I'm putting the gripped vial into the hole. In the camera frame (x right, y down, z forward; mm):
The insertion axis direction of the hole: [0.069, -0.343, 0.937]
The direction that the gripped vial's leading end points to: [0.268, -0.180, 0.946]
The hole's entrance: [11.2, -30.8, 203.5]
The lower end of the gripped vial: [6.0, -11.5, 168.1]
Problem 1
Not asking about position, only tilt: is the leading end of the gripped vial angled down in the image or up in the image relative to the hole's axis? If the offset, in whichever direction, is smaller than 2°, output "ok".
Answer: Down
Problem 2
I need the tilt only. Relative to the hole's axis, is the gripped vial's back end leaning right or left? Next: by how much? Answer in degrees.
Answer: Left, 12°
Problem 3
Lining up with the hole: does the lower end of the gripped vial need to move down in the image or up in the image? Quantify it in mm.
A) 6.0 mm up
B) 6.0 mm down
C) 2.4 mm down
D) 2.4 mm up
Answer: A
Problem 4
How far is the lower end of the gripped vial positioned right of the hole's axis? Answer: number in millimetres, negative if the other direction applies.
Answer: -2.4
